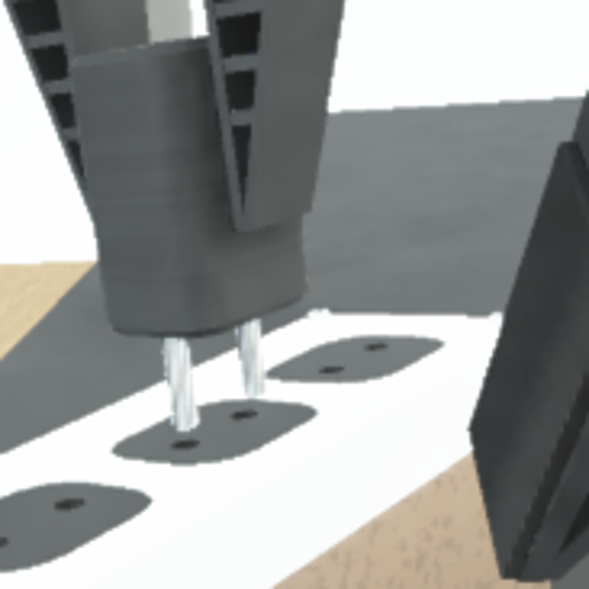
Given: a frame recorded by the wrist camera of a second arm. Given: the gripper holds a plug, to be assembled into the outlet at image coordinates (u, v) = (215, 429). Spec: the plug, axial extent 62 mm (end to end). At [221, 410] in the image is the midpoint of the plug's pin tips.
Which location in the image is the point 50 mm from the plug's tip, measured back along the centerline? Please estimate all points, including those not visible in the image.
[184, 115]
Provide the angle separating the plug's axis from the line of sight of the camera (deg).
74°
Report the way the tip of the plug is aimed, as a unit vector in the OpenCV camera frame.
[0.15, 0.93, 0.34]
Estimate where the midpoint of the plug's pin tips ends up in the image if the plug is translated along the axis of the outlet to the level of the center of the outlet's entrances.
[229, 468]
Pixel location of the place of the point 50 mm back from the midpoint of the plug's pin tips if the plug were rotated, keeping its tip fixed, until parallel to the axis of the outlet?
[184, 115]
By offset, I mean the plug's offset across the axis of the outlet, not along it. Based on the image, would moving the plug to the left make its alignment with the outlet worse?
No
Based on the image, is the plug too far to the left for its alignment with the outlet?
No
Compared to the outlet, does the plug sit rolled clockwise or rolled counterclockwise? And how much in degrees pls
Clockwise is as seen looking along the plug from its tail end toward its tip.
clockwise, 3°
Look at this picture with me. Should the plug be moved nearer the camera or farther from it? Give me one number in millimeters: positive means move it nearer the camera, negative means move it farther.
-25.1 mm
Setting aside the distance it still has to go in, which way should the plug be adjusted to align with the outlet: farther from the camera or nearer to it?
Farther
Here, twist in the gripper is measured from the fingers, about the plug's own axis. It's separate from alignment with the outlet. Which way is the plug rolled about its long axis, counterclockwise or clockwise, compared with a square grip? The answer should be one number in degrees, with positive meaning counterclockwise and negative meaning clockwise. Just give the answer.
0
